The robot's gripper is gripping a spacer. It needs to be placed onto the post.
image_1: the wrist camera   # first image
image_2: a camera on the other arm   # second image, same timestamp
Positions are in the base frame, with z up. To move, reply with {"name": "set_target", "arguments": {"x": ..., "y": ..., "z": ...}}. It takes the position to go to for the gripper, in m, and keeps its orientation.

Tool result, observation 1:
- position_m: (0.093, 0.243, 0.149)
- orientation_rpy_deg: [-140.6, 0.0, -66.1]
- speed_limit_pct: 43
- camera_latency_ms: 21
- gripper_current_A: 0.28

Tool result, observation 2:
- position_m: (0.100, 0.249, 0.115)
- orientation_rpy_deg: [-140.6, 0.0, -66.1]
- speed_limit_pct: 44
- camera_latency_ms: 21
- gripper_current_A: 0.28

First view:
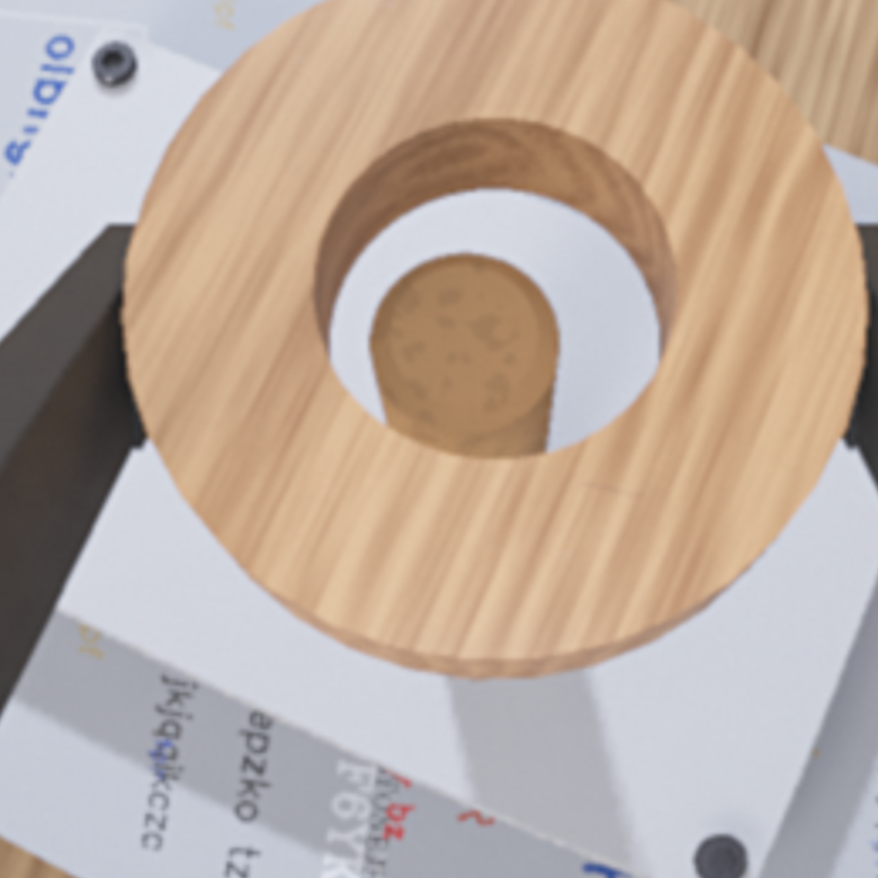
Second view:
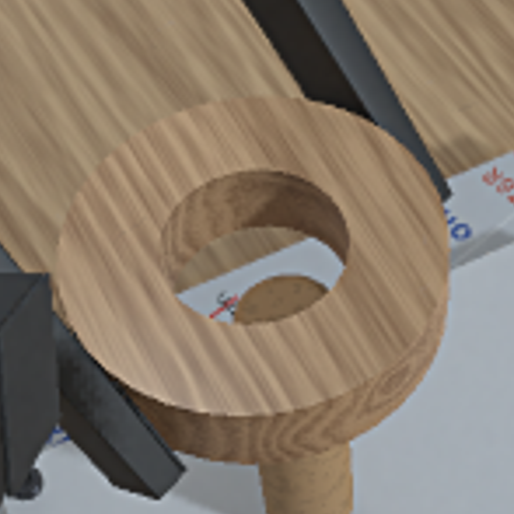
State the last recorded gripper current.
0.28 A

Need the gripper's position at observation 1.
(0.093, 0.243, 0.149)
